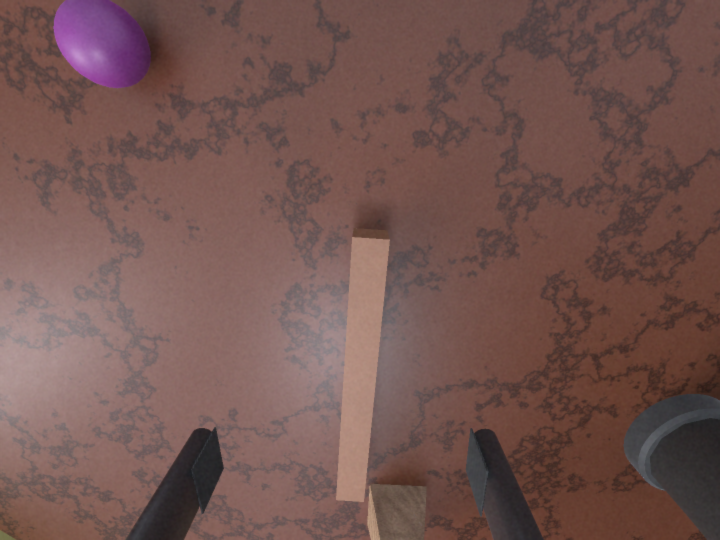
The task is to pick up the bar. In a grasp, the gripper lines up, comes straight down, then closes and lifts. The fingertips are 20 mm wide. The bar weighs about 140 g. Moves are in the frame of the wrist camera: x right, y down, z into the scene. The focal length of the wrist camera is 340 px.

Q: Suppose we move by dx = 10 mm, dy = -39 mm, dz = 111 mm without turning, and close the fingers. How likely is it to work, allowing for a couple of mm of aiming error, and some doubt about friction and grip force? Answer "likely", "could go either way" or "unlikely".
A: likely

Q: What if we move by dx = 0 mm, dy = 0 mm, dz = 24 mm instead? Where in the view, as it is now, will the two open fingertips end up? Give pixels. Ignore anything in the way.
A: [242, 419] and [450, 420]

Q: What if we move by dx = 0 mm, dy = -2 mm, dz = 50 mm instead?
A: [258, 395] and [437, 395]
